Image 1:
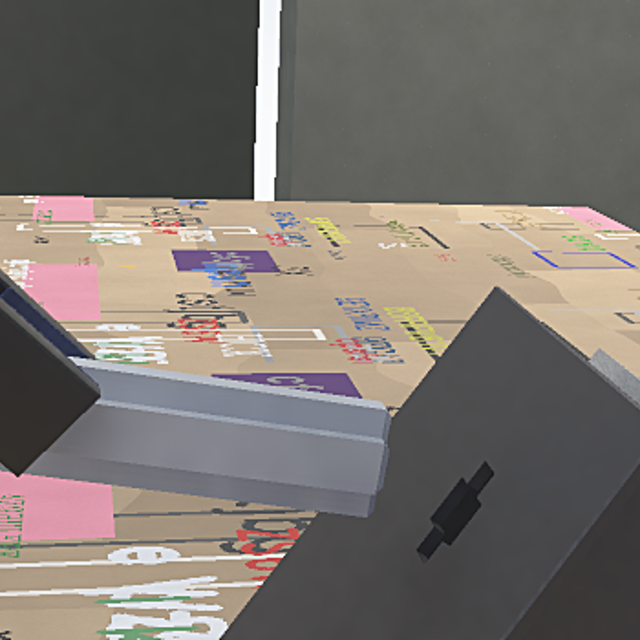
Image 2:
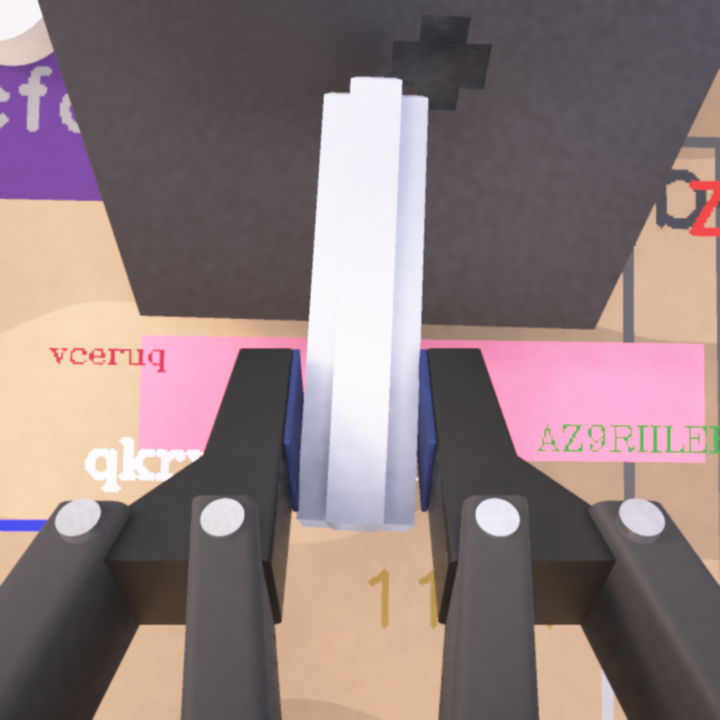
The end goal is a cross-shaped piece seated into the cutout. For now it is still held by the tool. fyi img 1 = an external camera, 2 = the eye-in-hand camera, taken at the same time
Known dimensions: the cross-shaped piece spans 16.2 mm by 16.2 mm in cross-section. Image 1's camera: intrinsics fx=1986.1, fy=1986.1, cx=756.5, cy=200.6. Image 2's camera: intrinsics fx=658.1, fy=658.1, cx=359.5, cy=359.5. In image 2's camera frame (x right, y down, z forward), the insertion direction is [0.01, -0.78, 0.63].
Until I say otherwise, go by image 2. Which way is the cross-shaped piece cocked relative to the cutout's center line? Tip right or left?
Right

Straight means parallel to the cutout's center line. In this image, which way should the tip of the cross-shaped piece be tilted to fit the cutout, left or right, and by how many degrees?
Left, 6 degrees

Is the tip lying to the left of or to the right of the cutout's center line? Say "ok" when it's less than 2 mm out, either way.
Left

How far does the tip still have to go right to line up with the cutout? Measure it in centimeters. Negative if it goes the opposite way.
+1.1

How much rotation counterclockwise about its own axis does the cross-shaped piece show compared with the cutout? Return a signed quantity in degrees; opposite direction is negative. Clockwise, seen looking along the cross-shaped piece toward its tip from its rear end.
+2

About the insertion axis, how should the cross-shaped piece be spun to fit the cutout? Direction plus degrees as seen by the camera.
CW 2°

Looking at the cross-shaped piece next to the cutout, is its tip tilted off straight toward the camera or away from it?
Its tip is tilted off toward the camera.

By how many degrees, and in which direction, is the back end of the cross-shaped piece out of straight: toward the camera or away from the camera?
27°, away from the camera
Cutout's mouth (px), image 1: (455, 512)
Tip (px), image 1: (380, 459)
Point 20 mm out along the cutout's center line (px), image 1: (346, 434)
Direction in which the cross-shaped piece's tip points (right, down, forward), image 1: [0.94, 0.17, 0.30]
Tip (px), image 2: (376, 104)
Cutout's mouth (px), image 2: (439, 65)
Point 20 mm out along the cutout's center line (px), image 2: (449, 131)
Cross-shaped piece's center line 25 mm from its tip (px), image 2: (369, 250)
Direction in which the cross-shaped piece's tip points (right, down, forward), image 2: [0.05, -0.98, 0.20]
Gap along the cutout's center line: 1.1 cm
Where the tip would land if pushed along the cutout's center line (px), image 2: (375, 70)
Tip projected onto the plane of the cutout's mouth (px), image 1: (437, 500)
